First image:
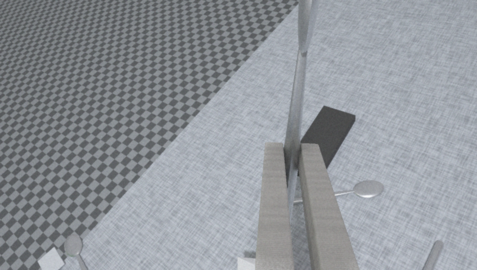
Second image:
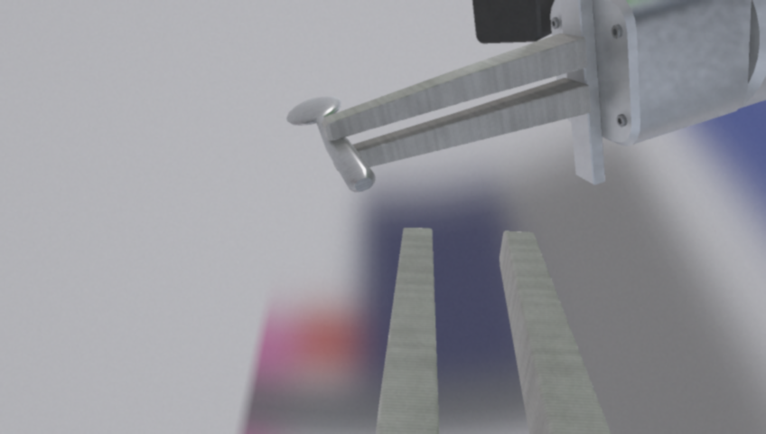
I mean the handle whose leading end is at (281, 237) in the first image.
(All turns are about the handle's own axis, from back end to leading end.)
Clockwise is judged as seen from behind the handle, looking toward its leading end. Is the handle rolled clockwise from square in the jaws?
Yes
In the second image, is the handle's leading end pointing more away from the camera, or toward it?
Toward
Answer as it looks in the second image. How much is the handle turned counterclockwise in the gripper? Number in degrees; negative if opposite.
+4
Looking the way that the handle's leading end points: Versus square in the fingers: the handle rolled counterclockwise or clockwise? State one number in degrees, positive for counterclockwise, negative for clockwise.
-4
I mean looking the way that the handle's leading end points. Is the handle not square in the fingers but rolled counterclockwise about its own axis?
No
